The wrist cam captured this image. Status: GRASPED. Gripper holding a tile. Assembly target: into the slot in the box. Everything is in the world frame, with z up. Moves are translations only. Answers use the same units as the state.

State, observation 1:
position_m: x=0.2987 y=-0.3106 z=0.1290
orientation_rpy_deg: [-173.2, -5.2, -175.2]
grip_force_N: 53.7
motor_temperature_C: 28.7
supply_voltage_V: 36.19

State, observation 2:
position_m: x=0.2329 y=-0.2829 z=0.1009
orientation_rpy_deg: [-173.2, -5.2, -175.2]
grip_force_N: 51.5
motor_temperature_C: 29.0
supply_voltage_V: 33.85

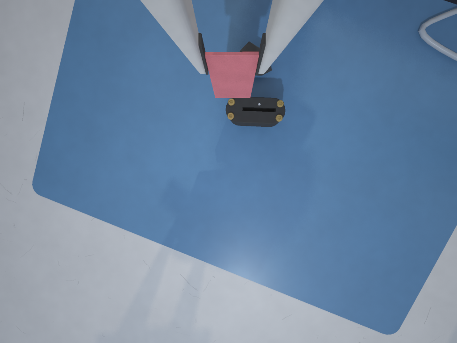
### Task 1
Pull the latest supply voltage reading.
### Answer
33.85 V
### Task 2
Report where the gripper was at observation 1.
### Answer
x=0.2987 y=-0.3106 z=0.1290
